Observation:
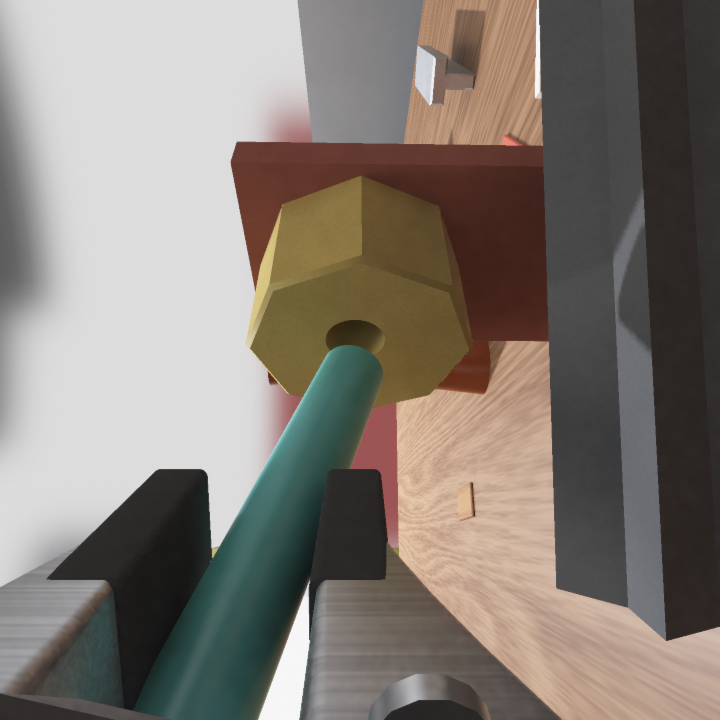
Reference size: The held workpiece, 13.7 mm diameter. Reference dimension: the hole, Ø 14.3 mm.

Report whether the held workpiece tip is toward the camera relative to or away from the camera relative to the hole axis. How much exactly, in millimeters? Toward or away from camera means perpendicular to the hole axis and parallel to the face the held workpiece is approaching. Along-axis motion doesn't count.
Toward, 3.5 mm

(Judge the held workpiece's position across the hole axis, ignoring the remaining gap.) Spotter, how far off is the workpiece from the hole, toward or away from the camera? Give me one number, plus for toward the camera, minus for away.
+3.5 mm

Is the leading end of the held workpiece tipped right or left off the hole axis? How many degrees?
Right, 15 deg

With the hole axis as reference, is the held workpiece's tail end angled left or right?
Left

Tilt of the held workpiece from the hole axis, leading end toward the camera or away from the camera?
Away

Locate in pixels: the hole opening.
(355, 340)

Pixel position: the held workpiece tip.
(355, 367)

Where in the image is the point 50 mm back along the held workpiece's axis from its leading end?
(265, 561)

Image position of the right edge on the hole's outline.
(384, 340)

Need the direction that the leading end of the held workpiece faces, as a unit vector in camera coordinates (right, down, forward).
[0.25, -0.54, 0.80]

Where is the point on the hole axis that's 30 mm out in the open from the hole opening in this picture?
(354, 450)

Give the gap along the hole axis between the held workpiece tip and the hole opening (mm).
11.2 mm

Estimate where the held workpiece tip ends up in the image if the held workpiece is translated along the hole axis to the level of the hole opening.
(355, 330)

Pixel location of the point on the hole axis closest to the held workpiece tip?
(354, 377)

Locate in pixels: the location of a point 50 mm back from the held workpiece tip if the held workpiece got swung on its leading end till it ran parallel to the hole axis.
(353, 612)

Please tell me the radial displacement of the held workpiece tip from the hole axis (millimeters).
3.5 mm
